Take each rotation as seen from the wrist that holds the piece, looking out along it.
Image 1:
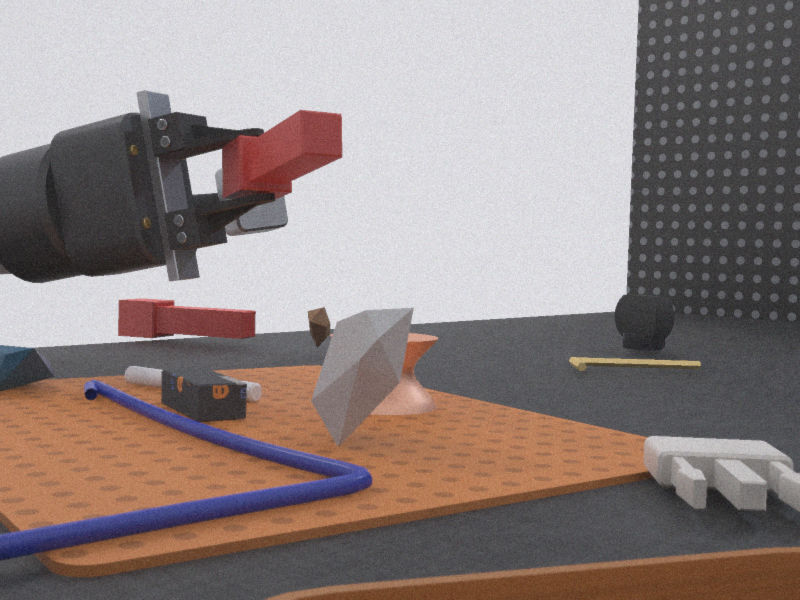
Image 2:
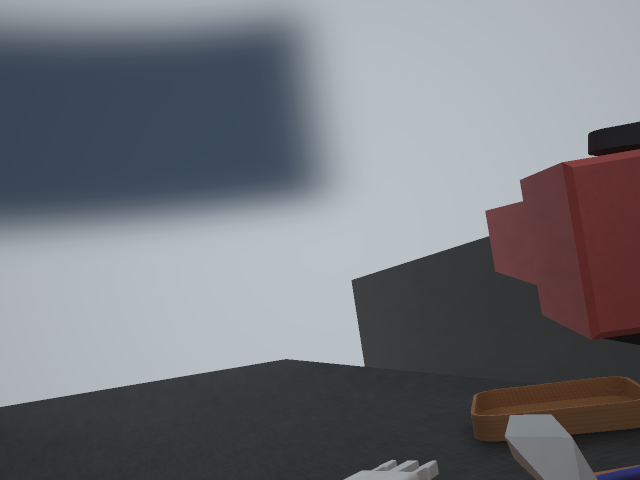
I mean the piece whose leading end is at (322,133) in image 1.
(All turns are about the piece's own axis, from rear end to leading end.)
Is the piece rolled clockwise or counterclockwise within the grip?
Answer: counterclockwise
